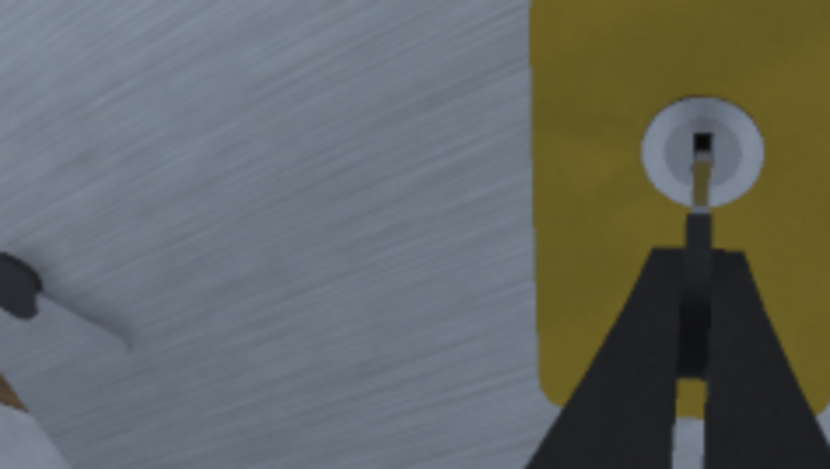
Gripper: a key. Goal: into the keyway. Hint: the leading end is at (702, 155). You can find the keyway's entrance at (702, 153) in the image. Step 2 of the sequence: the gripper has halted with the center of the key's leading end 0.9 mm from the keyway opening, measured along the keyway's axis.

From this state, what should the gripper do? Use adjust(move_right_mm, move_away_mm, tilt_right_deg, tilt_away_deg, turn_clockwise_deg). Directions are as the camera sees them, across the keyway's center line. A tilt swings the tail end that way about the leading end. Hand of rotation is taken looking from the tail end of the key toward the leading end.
adjust(0.0, 0.0, 0, 0, 0)
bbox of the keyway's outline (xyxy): [692, 132, 713, 174]
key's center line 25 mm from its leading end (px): (699, 228)
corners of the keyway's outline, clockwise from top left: (693, 132), (713, 133), (711, 174), (692, 173)
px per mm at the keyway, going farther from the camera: 5.4
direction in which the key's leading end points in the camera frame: [0.03, -0.42, 0.91]
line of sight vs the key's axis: 25°
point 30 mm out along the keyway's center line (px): (698, 241)
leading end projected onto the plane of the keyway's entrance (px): (702, 153)
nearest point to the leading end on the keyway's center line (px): (702, 155)
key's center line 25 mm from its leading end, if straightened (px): (699, 228)
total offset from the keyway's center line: 0.0 mm
